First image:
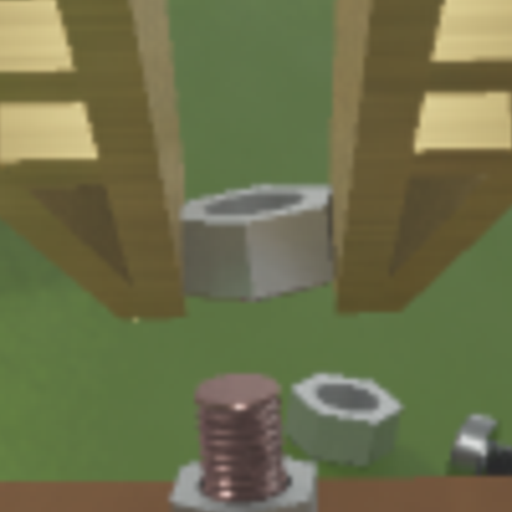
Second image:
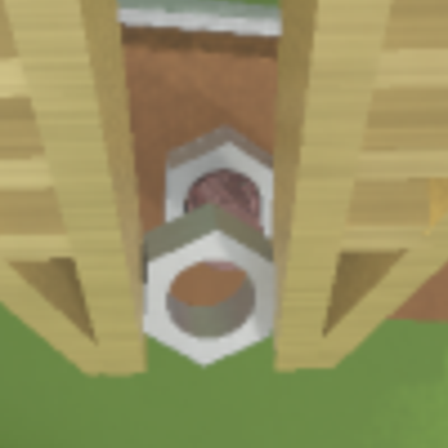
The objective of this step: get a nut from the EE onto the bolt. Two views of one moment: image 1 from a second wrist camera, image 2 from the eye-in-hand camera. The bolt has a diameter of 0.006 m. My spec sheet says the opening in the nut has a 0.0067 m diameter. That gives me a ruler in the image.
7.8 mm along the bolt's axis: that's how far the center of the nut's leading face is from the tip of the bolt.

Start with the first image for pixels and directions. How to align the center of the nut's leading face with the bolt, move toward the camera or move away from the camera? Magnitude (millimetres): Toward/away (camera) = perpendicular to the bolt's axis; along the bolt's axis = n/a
1 mm away

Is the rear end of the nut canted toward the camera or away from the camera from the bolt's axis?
away

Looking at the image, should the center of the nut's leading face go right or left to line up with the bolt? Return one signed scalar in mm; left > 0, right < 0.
2

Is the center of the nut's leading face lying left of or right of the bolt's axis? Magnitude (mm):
2 mm right
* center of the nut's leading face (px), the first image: [264, 280]
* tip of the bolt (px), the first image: [237, 388]
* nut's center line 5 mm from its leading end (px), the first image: [254, 204]
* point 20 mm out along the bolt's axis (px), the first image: [215, 92]
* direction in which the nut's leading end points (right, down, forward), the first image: [0.12, 0.91, 0.39]
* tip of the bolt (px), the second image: [228, 238]
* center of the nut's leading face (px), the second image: [203, 267]
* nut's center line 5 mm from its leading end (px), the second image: [211, 299]
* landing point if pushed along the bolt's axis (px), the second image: [199, 230]
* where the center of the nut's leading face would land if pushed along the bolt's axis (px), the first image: [271, 391]

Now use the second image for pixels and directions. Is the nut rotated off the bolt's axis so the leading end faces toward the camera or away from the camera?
toward

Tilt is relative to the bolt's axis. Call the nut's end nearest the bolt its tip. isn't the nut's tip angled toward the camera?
yes
